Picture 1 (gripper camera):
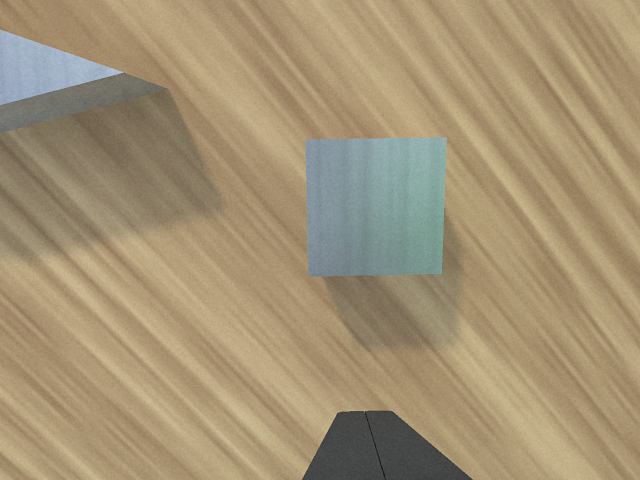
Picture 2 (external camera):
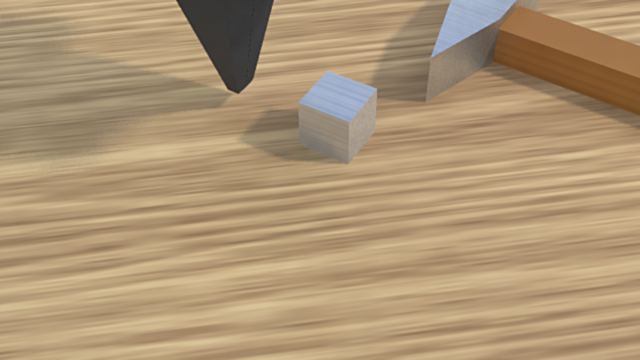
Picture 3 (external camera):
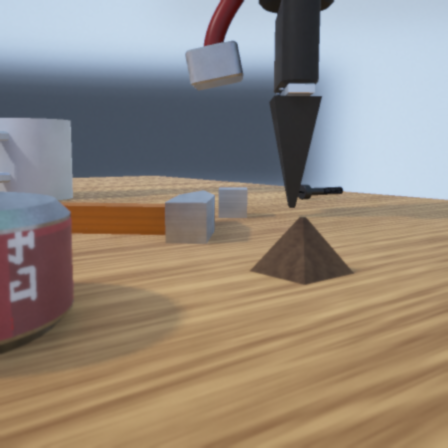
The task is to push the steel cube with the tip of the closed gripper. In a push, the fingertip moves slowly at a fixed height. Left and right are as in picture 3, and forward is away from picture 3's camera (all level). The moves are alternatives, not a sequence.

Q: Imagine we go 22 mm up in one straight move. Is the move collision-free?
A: Yes.

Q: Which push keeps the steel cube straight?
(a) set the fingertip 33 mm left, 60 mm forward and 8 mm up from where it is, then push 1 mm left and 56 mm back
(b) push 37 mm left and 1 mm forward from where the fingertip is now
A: (b)

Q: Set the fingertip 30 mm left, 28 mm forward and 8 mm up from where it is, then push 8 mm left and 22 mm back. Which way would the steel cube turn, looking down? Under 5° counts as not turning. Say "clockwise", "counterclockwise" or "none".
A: clockwise
